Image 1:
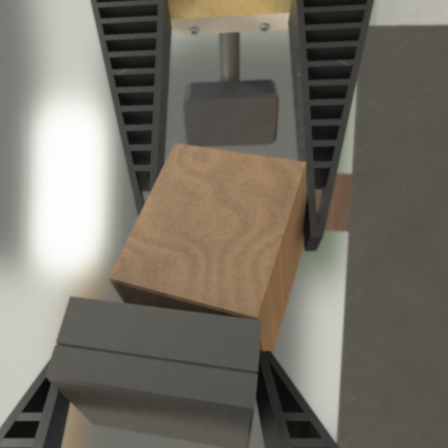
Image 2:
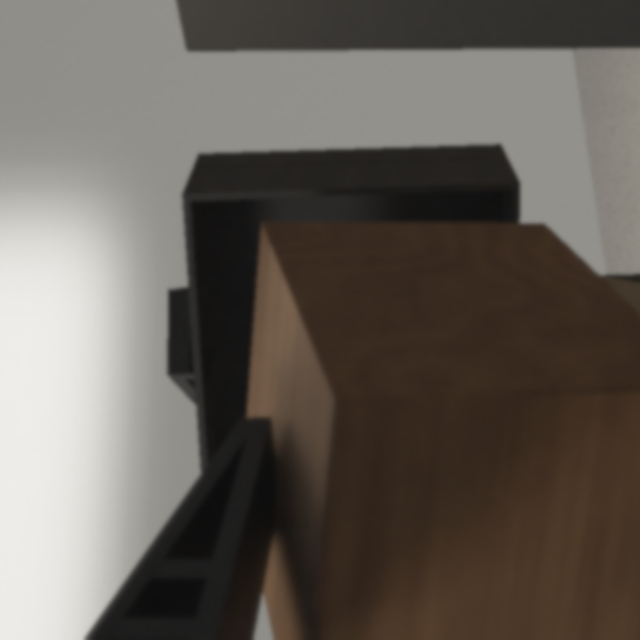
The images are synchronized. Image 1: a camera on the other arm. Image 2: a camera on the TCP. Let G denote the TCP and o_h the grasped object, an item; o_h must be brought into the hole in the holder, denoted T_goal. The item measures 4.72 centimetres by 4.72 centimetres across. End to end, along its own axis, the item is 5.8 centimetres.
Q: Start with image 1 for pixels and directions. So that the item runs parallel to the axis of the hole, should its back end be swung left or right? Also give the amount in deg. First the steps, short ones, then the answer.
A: Leading end at (191, 330)
50 mm back along its center line: (237, 210)
If it were straight, that would be at (211, 206)
The difference has a component of 25.5 px right
At about 2.66 px/mm, that's 25.5 / 2.66 = 9.6 mm
Its back end leans asin(9.6 / 50) = 11° that way, so its leading end points left
Final answer: Left, 11°
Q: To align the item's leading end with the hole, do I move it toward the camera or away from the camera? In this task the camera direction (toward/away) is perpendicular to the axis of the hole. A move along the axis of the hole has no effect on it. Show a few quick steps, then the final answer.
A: Image 1: leading end at (191, 330), hole at (172, 342)
Image 2: leading end at (393, 354), hole at (358, 342)
Let g be the gap along the axis, d the offset away from image 1's camera, and s the offset to the right in image 1
s ≈ 5.6 mm
In image 1 it looks 5.0 mm out along the axis: 0.95 g - 0.33 d + 0.01 s = 5.0
In image 2 it looks 2.4 mm out along the axis: 0.43 g - 0.9 d - 0.11 s = 2.4
Solving: g = 4.8 mm, d = -1.0 mm
Final answer: Away
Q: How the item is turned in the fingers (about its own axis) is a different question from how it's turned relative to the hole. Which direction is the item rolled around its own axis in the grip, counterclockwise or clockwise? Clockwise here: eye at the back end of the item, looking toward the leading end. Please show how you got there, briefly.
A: Across its leading end, its midline runs from (130, 312) to (259, 350)
Square in the fingers, that would run from (128, 309) to (259, 353)
So it's rolled about 7° clockwise
Final answer: Clockwise
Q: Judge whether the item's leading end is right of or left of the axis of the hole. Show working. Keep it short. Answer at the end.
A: Leading end at (191, 330), hole at (172, 342)
Gap along the axis ≈ 4.9 mm
Pushed straight in, it lands at (189, 345)
Its miss has a component of 17.4 px right
Scale that way ≈ 3.09 px/mm
Offset = 17.4 / 3.09 = 5.6 mm
Final answer: Right
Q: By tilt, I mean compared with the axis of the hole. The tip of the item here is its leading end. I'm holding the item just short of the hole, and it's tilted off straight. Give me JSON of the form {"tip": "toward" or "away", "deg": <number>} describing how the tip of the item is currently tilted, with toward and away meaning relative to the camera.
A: {"tip": "away", "deg": 3}
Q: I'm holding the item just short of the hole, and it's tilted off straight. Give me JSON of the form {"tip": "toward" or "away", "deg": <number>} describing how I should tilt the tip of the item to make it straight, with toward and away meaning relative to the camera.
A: {"tip": "toward", "deg": 3}
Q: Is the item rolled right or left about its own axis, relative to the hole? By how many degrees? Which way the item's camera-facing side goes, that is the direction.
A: Left, 7°
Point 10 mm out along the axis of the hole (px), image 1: (177, 314)
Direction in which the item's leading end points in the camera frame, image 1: [-0.36, 0.80, -0.47]
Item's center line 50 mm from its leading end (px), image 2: (488, 529)
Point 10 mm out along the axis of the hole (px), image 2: (359, 369)
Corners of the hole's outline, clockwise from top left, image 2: (190, 201), (513, 189), (510, 469), (208, 489)
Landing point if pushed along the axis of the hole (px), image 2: (392, 341)
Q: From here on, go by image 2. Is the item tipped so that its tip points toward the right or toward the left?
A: Its tip points toward the left.
